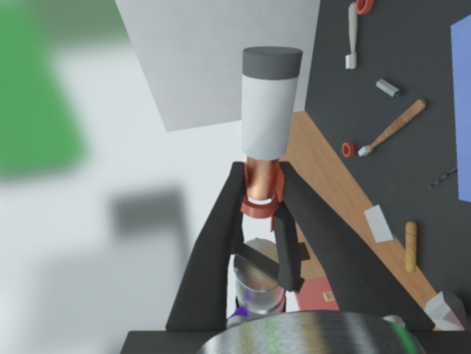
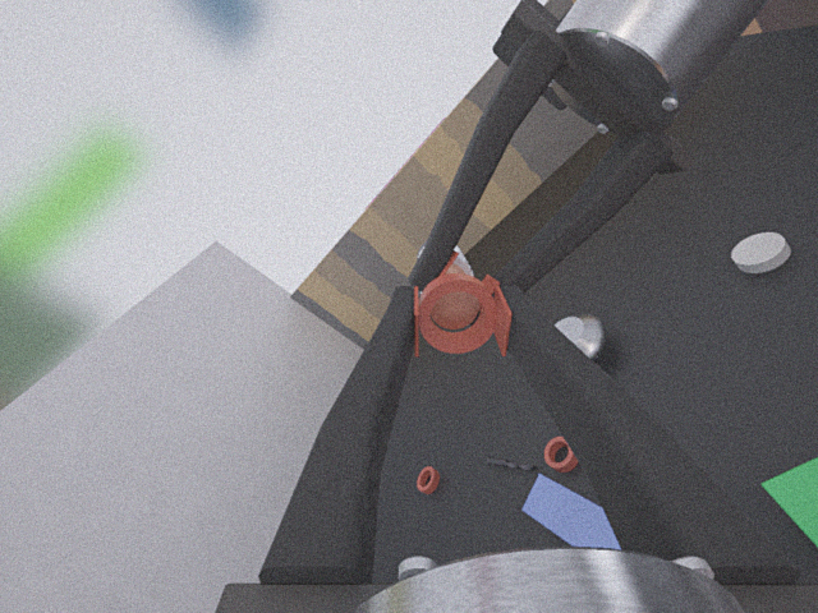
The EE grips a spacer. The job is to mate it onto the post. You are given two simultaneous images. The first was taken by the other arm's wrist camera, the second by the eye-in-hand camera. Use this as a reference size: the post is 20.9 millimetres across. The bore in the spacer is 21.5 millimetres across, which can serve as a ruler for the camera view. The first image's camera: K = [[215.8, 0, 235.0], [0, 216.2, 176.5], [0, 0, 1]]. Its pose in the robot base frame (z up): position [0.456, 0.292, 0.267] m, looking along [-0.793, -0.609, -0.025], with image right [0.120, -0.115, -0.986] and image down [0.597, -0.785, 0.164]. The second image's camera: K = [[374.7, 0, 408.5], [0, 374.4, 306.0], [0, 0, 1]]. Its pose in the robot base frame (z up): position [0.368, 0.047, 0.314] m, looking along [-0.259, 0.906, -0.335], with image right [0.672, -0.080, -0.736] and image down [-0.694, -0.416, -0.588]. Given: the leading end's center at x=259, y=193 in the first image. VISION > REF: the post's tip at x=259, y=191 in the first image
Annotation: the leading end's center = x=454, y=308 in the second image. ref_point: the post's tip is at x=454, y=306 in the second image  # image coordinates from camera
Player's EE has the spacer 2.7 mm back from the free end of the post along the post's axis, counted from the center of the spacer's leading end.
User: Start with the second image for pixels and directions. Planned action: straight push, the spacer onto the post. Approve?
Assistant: Yes. It's lined up and straight, so slide it straight on.
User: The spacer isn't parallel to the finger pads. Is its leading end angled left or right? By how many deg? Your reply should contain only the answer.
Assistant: 0°
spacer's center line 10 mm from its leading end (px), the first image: x=258, y=203
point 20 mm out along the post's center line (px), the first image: x=258, y=210
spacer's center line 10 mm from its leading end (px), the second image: x=457, y=317
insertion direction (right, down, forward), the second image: [0.01, -0.34, 0.94]
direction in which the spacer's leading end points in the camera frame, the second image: [0.01, -0.34, 0.94]
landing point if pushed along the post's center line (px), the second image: x=454, y=306
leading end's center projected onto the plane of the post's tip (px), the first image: x=259, y=191
